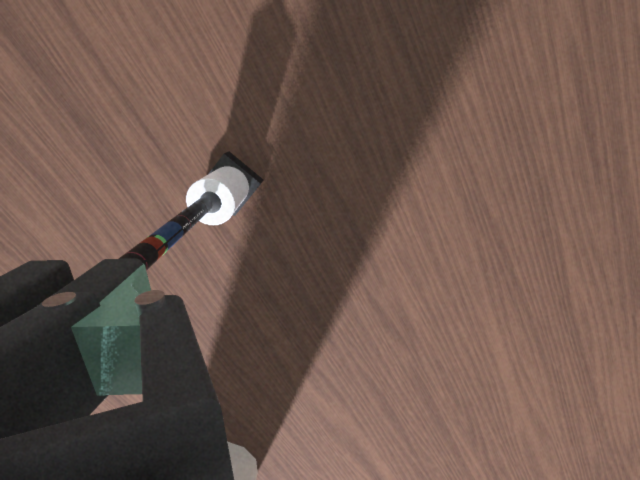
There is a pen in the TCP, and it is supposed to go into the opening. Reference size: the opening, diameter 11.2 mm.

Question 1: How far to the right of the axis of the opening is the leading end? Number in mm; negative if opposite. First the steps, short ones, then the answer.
Leading end at [205, 204], opening at [210, 202]
Gap along the axis ≈ 3.8 mm
Pushed straight in, it lands at [207, 202]
Its miss has a component of 2.8 px left
Scale that way ≈ 2.02 px/mm
Offset = 2.8 / 2.02 = 1.4 mm
So: -1.4
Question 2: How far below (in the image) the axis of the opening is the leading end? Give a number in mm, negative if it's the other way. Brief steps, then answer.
Leading end at [205, 204], opening at [210, 202]
Gap along the axis ≈ 3.8 mm
Pushed straight in, it lands at [207, 202]
Its miss has a component of 0.5 px toward the top of the picture
Scale that way ≈ 1.97 px/mm
Offset = 0.5 / 1.97 = 0.3 mm
So: -0.3
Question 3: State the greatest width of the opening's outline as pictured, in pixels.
24 px
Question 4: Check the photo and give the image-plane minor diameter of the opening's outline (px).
21 px
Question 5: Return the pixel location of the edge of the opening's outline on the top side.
[208, 191]
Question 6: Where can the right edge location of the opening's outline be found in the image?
[221, 202]
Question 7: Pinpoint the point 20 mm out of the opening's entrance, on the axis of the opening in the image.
[196, 214]
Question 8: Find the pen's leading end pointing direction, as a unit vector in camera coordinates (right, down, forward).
[-0.02, -0.38, 0.93]
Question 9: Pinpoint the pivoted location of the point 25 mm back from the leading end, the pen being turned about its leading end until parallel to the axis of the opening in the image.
[185, 220]
